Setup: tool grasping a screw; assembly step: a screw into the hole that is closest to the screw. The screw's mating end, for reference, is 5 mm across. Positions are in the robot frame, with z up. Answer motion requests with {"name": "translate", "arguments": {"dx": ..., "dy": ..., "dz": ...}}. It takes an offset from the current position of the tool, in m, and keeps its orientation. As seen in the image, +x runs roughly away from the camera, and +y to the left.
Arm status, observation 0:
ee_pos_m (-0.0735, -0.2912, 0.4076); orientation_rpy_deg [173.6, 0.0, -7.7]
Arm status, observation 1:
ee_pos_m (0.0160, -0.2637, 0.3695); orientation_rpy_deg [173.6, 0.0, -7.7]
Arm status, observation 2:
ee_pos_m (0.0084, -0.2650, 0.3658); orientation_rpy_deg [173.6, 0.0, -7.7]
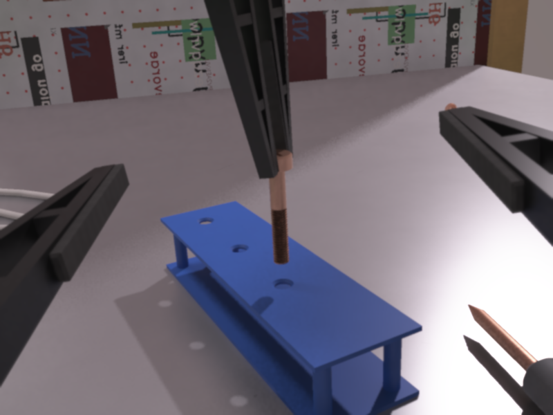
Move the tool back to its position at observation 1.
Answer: {"name": "translate", "arguments": {"dx": 0.0076, "dy": 0.0013, "dz": 0.0037}}
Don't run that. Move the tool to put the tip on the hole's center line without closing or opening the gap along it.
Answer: {"name": "translate", "arguments": {"dx": 0.0001, "dy": 0.0000, "dz": 0.0000}}
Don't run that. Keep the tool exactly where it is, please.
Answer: {"name": "translate", "arguments": {"dx": 0.0000, "dy": 0.0000, "dz": 0.0000}}
